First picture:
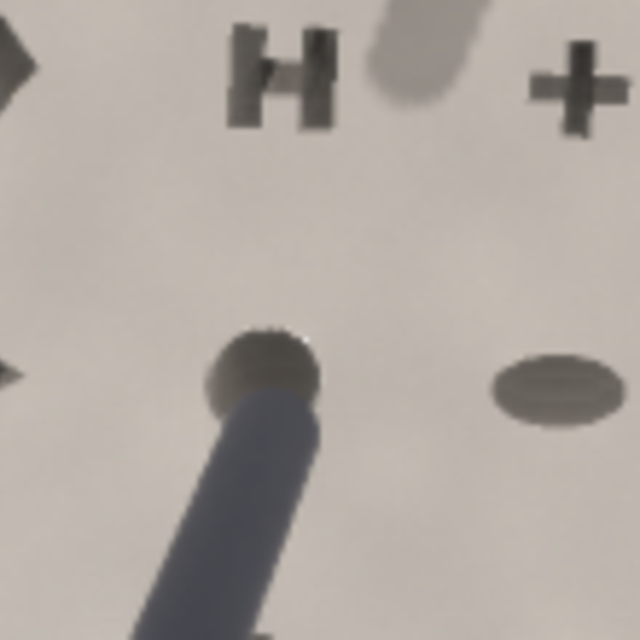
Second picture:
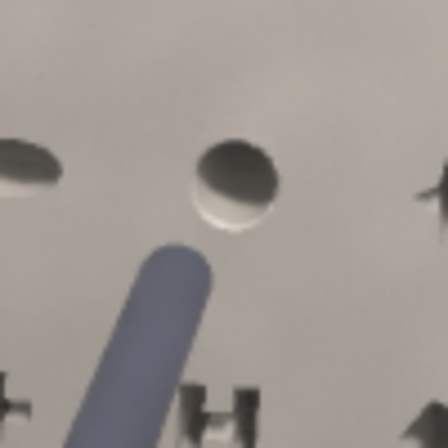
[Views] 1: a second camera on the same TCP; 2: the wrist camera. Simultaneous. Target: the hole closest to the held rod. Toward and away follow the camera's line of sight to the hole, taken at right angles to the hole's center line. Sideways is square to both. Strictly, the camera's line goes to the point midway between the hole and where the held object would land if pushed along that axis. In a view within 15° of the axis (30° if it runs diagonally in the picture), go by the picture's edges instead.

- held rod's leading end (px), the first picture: (271, 436)
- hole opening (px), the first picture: (264, 382)
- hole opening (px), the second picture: (234, 184)
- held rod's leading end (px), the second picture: (174, 281)
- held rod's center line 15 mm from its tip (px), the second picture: (124, 410)
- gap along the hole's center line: 9.8 mm
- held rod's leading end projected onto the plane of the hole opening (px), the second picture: (204, 215)
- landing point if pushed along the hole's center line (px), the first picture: (303, 342)
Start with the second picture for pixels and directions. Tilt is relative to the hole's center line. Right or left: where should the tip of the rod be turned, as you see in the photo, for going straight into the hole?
right
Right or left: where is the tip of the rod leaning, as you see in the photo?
left
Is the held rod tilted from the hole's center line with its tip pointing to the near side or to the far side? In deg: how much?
near side, 0.8°
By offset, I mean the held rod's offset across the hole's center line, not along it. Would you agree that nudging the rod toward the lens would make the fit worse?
No
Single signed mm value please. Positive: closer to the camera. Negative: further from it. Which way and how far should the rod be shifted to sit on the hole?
3.9
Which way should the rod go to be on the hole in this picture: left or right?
right
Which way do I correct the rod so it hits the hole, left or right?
right
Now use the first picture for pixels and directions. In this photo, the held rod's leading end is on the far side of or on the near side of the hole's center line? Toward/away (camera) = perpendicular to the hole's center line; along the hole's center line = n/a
near side
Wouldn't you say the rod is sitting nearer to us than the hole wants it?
Yes
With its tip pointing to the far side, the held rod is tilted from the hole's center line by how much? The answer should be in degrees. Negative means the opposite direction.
+1.0
